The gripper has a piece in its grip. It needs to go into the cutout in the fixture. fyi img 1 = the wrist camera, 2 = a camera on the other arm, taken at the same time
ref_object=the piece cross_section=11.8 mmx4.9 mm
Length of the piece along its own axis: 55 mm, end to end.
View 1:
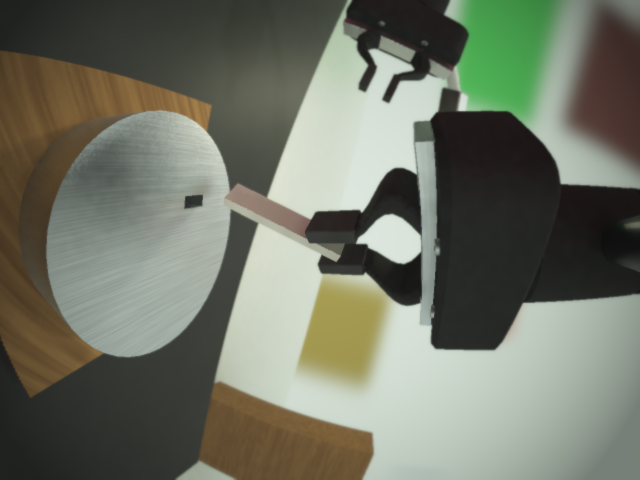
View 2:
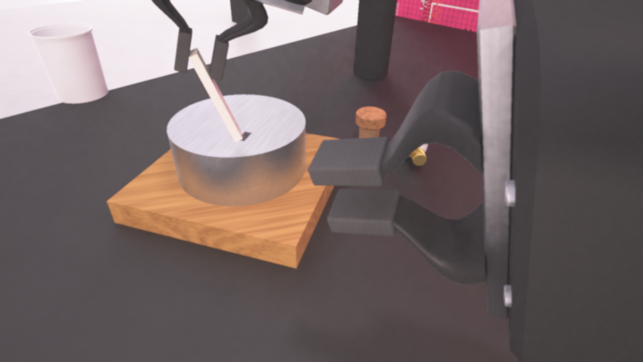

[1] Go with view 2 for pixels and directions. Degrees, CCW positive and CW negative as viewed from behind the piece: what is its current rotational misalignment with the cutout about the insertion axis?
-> 31°
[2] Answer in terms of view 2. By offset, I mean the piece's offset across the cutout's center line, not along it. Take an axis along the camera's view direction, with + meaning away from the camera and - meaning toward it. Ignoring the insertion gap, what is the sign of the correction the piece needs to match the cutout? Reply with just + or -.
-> +
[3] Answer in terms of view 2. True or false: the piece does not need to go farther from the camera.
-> False
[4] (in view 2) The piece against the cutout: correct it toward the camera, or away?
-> away
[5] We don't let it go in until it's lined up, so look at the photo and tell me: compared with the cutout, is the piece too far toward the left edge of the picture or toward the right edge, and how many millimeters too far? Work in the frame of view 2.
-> Toward the left edge, 4 mm
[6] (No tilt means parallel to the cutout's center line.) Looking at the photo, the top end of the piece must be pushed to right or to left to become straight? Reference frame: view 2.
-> right
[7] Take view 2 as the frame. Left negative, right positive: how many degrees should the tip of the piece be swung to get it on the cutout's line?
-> -19°
